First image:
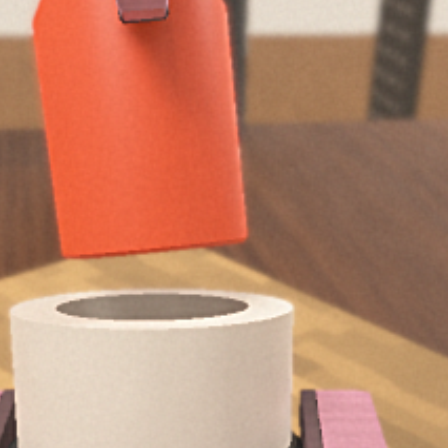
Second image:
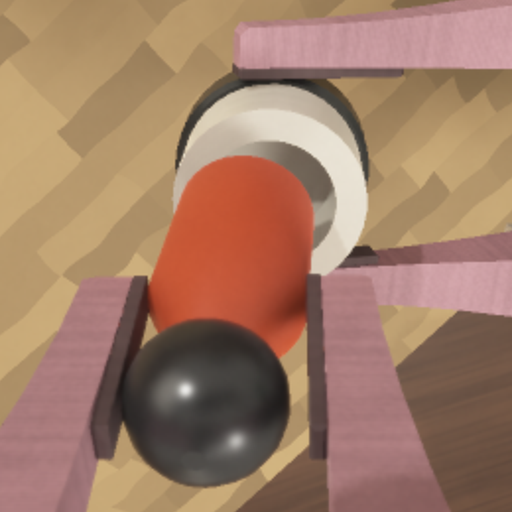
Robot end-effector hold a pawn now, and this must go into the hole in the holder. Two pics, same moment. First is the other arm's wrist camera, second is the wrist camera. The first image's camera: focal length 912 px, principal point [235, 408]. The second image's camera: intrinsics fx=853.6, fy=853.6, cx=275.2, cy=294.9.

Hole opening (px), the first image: [153, 305]
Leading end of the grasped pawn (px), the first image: [156, 250]
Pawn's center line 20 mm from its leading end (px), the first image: [134, 58]
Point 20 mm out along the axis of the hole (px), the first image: [148, 110]
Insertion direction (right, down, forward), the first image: [0.00, 0.97, 0.25]
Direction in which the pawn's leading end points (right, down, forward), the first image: [0.10, 0.97, 0.20]
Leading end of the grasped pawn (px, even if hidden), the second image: [246, 216]
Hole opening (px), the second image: [269, 205]
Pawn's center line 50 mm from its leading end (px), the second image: [195, 453]
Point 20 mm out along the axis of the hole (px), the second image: [265, 261]
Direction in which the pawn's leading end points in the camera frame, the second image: [0.07, -0.55, 0.83]
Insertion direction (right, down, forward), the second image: [0.02, -0.47, 0.88]
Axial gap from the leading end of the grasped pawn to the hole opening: 6 mm
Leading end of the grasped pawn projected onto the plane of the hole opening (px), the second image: [248, 202]
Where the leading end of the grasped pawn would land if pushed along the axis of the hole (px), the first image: [157, 301]
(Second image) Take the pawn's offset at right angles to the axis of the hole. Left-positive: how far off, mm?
3 mm
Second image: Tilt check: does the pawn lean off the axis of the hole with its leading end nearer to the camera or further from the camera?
Nearer
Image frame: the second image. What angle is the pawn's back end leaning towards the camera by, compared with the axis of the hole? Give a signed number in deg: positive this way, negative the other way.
-5.7
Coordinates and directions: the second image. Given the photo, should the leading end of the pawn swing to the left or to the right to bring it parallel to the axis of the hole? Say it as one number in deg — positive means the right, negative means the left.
-2.5
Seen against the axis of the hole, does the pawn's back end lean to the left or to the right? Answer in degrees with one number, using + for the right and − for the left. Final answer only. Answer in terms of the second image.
-2.5
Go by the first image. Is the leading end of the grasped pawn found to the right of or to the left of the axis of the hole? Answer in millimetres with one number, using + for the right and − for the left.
0
